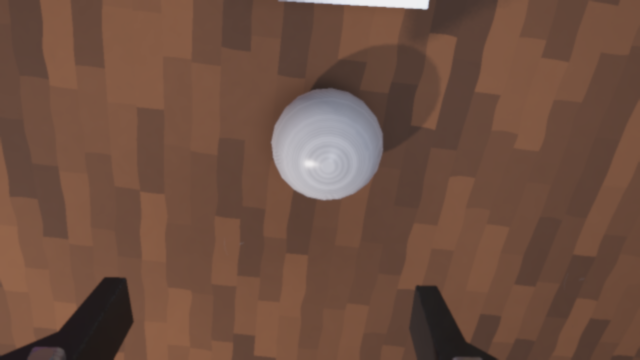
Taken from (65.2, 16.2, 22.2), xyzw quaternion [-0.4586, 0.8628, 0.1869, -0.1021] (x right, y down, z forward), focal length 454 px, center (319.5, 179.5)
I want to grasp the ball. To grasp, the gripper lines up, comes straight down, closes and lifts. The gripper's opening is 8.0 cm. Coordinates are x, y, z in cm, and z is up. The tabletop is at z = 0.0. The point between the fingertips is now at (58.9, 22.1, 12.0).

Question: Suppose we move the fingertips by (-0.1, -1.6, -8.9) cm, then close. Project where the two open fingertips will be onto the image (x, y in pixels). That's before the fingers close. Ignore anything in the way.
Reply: (231, 157) and (407, 163)

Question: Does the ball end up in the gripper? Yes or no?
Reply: Yes

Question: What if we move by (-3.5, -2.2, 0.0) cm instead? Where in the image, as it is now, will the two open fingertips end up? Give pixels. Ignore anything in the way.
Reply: (268, 346) and (534, 353)

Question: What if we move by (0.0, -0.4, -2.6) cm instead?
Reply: (168, 244) and (408, 251)
